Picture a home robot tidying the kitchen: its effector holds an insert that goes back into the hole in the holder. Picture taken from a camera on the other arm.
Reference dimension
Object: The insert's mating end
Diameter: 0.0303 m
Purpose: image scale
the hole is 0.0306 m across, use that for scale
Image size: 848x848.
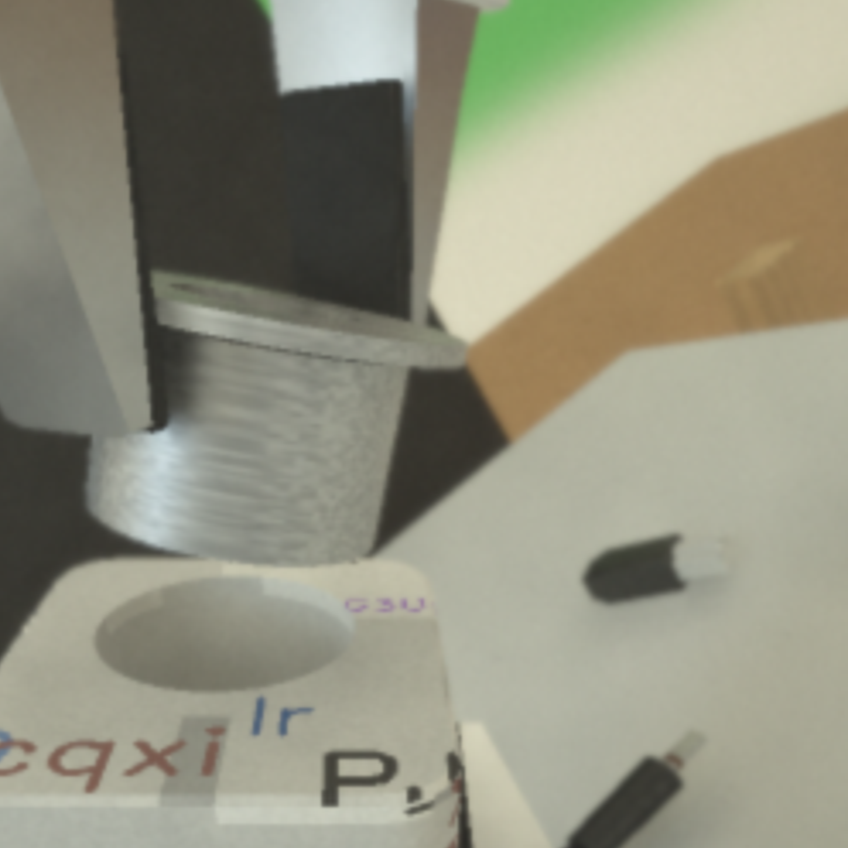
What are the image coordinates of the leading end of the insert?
(233, 517)
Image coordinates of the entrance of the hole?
(226, 627)
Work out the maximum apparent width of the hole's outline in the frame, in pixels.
260 px
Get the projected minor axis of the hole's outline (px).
115 px
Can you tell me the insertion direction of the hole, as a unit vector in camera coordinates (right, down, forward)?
[0.00, 0.92, 0.40]
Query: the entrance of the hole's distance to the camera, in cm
11.8 cm
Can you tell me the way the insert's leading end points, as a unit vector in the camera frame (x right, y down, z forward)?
[-0.19, 0.93, 0.31]
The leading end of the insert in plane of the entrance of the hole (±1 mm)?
no
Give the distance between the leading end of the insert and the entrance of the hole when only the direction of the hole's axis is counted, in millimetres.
16 mm
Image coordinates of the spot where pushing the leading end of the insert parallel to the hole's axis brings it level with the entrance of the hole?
(239, 650)
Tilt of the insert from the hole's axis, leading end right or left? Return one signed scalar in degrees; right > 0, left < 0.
-11
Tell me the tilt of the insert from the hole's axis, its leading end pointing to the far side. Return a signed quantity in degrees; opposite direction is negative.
-3
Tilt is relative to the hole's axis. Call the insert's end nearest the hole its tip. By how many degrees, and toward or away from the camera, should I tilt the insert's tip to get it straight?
3 degrees, away from the camera.
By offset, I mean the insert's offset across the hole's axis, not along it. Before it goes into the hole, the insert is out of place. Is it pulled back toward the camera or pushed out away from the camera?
Pulled back
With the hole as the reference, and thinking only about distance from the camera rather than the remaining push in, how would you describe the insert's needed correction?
Further from the camera
